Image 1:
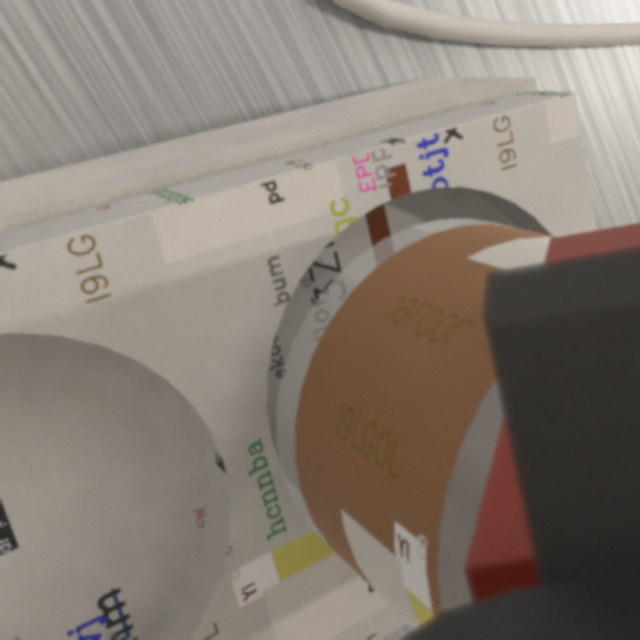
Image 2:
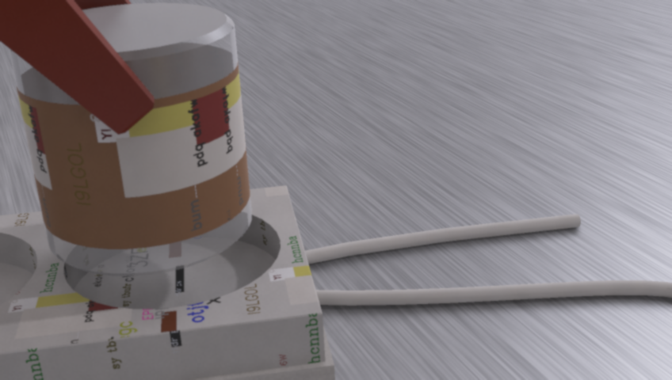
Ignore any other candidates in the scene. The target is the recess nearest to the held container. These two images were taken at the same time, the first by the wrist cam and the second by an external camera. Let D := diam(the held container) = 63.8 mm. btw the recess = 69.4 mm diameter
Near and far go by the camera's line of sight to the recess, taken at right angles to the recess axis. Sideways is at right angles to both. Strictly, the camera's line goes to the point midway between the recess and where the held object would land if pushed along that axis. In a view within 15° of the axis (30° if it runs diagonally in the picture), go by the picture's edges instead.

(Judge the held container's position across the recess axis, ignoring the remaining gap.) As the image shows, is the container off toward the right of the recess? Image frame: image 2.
No
